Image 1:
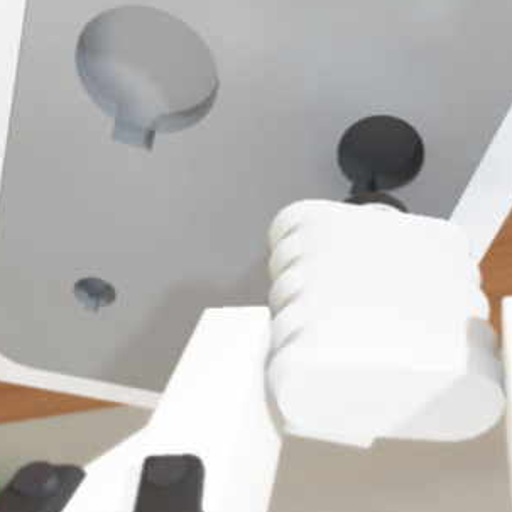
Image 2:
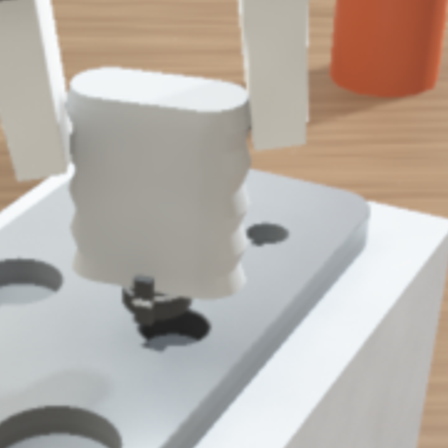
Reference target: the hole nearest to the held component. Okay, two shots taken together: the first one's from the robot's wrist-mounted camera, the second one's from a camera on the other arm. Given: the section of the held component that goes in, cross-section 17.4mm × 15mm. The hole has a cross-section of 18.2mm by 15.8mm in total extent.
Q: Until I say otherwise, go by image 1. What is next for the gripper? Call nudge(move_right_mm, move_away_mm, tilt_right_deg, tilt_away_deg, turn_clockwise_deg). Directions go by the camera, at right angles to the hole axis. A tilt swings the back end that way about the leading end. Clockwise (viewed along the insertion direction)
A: nudge(3.8, -7.6, 0, 0, 10)
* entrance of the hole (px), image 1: [381, 155]
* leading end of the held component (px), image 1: [371, 224]
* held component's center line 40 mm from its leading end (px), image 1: [392, 376]
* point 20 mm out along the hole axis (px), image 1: [391, 216]
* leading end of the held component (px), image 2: [157, 302]
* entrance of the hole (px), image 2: [173, 326]
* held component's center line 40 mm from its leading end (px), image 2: [158, 118]
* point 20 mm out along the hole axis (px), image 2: [174, 244]
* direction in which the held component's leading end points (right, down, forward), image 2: [0.00, 0.78, 0.62]
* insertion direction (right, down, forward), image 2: [0.00, 0.78, 0.63]
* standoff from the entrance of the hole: 10.6 mm
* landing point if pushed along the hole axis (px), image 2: [157, 344]
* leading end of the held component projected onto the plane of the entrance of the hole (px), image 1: [366, 192]
